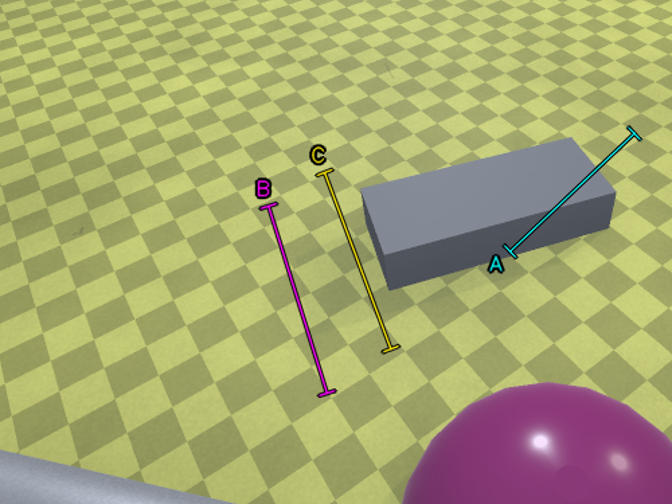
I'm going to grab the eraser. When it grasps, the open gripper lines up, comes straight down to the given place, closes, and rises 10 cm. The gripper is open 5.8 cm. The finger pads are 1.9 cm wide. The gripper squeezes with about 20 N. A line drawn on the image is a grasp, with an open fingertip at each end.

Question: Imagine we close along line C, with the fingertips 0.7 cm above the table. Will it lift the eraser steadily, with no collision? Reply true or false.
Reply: true
